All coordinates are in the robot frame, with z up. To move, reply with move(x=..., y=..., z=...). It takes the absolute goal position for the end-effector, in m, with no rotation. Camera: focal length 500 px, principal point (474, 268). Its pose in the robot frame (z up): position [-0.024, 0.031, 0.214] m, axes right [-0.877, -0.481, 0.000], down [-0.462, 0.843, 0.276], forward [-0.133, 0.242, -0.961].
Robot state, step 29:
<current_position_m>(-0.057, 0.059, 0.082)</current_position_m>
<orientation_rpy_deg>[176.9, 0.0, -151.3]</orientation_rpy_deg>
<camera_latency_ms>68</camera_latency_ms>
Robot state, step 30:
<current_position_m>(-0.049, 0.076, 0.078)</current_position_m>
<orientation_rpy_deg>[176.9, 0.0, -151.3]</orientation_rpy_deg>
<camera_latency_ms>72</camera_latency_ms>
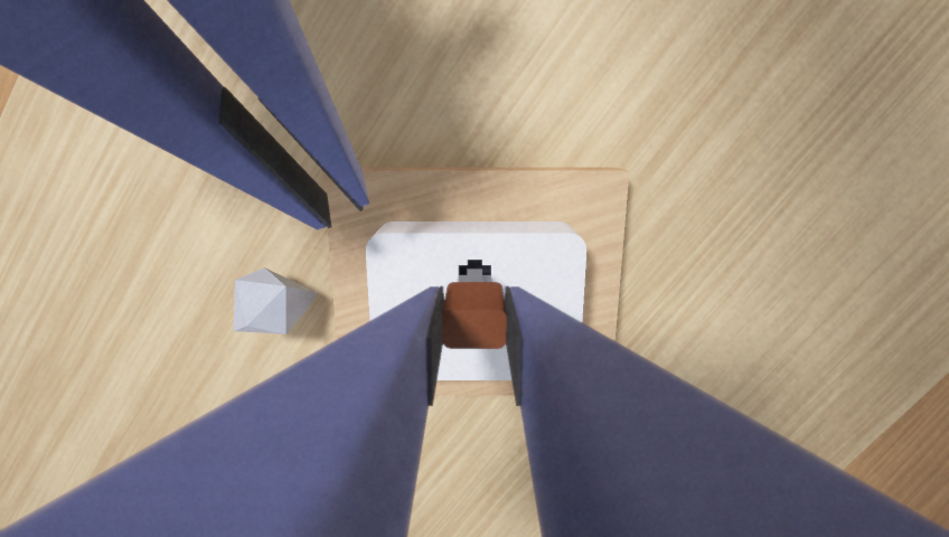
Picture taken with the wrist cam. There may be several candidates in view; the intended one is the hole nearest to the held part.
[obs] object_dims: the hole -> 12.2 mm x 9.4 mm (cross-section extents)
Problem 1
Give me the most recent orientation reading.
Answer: [176.9, 0.0, -151.3]

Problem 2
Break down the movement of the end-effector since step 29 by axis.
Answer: (0.008, 0.017, -0.004)

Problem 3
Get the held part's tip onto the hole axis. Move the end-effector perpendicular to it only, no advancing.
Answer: move(x=-0.049, y=0.076, z=0.078)

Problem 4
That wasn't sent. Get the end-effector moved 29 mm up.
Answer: move(x=-0.049, y=0.076, z=0.107)
